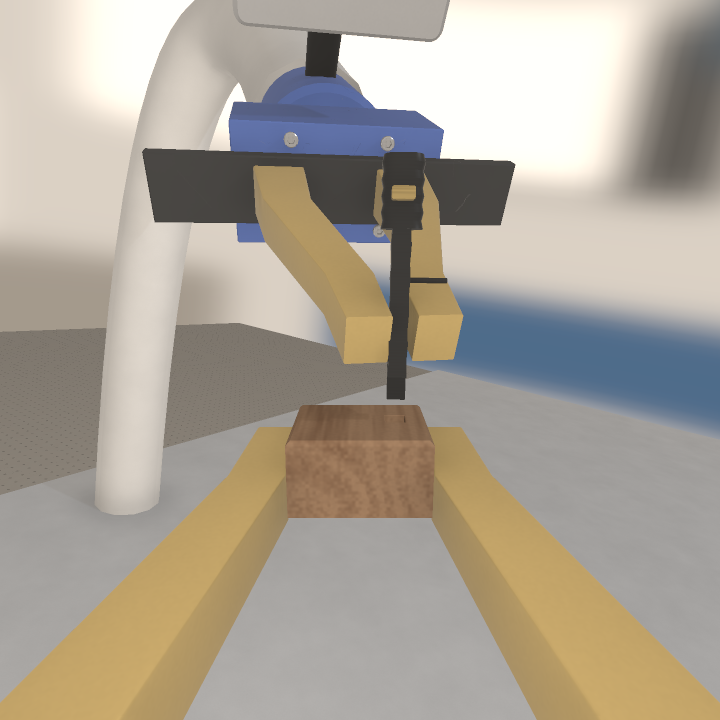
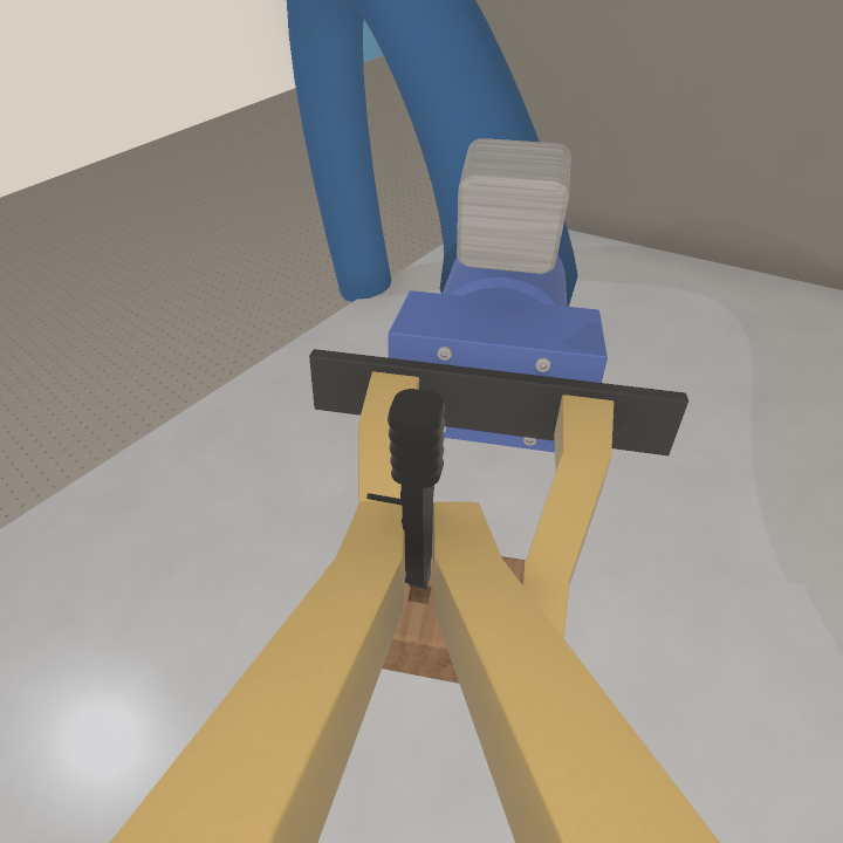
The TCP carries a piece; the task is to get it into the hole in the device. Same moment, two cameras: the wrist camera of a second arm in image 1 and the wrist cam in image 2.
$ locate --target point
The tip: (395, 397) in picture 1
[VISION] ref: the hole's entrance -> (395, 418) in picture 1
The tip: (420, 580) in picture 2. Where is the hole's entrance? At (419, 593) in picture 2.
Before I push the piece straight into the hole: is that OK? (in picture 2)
No. Twist the piece 3° anticlockwise, as seen from its rear end. Then push it straight in.
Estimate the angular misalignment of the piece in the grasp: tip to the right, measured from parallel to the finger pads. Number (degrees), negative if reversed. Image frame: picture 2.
1
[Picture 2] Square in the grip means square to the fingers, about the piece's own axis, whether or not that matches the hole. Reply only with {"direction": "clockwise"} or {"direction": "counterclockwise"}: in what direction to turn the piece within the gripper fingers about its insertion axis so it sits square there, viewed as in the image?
{"direction": "counterclockwise"}
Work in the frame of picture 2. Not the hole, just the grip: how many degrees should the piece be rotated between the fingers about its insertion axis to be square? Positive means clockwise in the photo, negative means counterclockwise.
-13°
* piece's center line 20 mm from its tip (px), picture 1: (398, 304)
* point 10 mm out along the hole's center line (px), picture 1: (395, 374)
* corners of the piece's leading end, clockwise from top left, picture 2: (413, 570), (431, 574), (427, 590), (408, 586)
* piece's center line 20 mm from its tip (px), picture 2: (418, 522)
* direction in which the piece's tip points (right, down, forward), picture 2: [0.01, 0.74, 0.68]
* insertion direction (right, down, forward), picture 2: [-0.01, 0.73, 0.68]
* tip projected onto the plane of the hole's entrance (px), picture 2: (420, 592)
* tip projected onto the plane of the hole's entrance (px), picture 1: (395, 419)
